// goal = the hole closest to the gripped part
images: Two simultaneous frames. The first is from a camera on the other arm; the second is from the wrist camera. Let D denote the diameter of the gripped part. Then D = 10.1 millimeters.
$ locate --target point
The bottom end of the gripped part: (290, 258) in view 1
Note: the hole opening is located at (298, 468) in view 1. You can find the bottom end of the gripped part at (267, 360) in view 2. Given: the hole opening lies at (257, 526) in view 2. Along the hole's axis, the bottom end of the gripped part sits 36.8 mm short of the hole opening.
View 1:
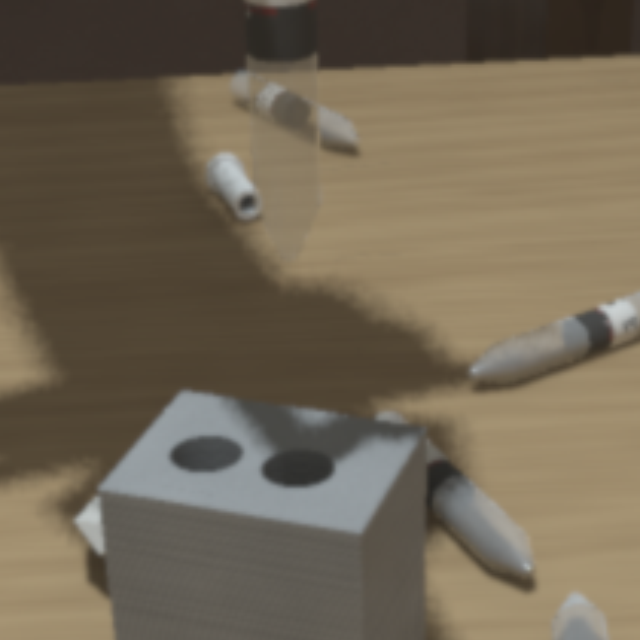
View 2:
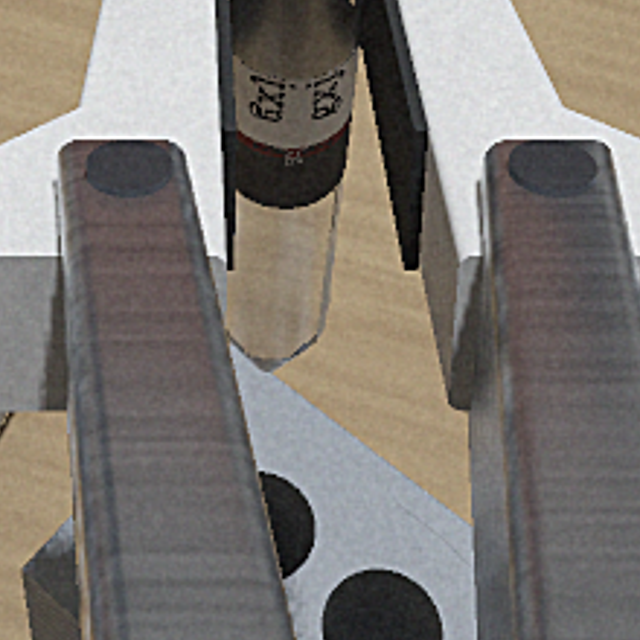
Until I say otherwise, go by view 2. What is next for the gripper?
Move the gripped part 1.0 mm away from the camera. Then push it straight in.
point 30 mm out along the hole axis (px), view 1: (291, 302)
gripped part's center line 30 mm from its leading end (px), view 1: (282, 64)
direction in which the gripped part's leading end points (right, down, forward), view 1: [0.03, 0.81, 0.59]
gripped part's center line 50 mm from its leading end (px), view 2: (293, 6)
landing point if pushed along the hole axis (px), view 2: (254, 535)
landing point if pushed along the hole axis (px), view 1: (298, 465)
